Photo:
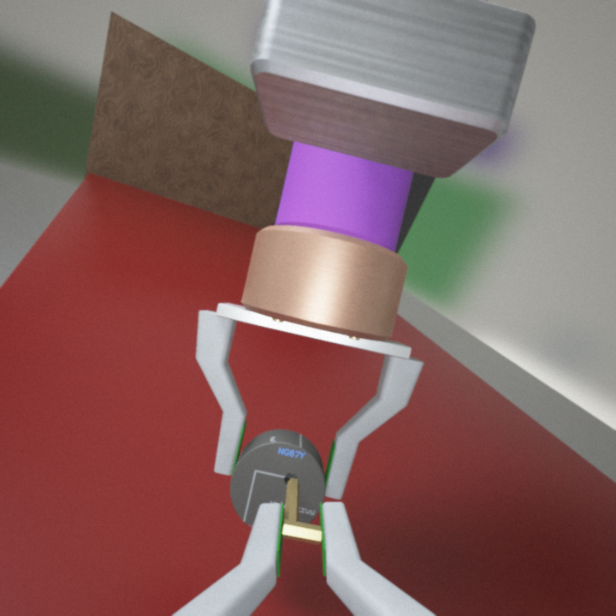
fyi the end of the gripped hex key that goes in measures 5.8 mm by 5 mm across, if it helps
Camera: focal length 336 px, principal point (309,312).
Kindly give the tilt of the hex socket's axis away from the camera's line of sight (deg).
28
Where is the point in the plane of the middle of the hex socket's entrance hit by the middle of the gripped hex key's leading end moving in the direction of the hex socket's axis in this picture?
(293,480)
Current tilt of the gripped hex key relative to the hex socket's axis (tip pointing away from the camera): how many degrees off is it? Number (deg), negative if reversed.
0
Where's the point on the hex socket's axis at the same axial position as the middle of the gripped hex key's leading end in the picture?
(290,483)
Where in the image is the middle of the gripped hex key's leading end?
(293,483)
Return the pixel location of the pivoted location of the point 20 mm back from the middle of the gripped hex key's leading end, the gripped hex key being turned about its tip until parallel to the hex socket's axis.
(292,510)
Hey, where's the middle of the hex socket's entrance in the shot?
(290,480)
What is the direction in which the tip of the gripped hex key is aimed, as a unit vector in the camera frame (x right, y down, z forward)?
[-0.02, -0.03, 1.00]
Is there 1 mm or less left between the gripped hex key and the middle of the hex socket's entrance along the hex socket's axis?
No
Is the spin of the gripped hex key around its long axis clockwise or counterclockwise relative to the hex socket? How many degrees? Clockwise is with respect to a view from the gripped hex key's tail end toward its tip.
1 degree counterclockwise
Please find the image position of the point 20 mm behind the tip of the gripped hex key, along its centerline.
(292,510)
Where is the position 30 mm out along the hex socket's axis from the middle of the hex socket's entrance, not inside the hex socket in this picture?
(287,522)
